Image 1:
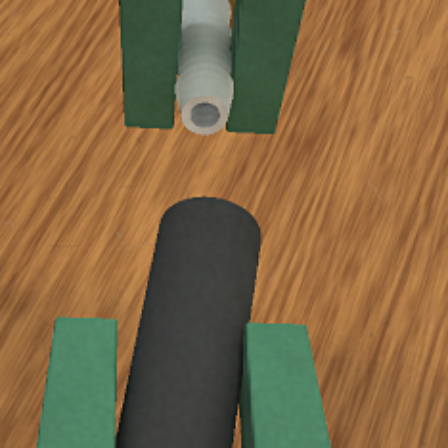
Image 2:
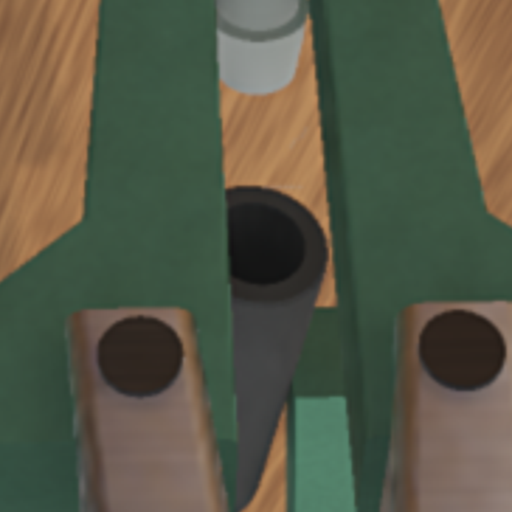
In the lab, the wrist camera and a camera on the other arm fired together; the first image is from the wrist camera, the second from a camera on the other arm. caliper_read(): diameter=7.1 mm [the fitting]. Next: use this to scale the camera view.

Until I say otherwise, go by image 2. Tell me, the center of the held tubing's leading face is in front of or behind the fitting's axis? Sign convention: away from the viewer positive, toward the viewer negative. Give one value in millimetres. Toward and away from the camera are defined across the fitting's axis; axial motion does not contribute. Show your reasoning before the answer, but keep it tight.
Image 2: leading end at (257, 243), fitting at (255, 67)
Image 1: leading end at (210, 231), fitting at (204, 115)
Let g be the gap along the axis, d the offset away from image 2's camera, and s the offset to the right in image 2
s ≈ 0.5 mm
In image 2 it looks 13.3 mm out along the axis: 0.73 g - 0.68 d = 13.3
In image 1 it looks 12.4 mm out along the axis: 0.56 g + 0.83 d = 12.4
Solving: g = 19.7 mm, d = 1.6 mm
Answer: 1.6
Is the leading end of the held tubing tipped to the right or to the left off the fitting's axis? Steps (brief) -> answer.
Leading end at (257, 243)
10 mm back along its center line: (238, 314)
If it were straight, that would be at (254, 329)
The difference has a component of 16.8 px to the left
At about 12.64 px/mm, that's 16.8 / 12.64 = 1.3 mm
Its tail end leans asin(1.3 / 10) = 7° that way, so its leading end points to the right
Answer: right
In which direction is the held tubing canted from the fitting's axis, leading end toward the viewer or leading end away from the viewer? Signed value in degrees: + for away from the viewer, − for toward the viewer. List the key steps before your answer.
Leading end at (257, 243)
10 mm back along its center line: (238, 314)
If it were straight, that would be at (254, 329)
The difference has a component of 12.9 px away from the viewer
At about 9.83 px/mm, that's 12.9 / 9.83 = 1.3 mm
Its tail end leans asin(1.3 / 10) = 7° that way, so its leading end points toward the viewer
Answer: -7
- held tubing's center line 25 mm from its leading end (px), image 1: (178, 416)
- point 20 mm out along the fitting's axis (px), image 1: (205, 221)
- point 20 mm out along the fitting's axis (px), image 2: (250, 262)
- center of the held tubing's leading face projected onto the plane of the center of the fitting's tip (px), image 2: (262, 51)
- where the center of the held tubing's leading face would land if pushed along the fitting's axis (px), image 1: (208, 126)
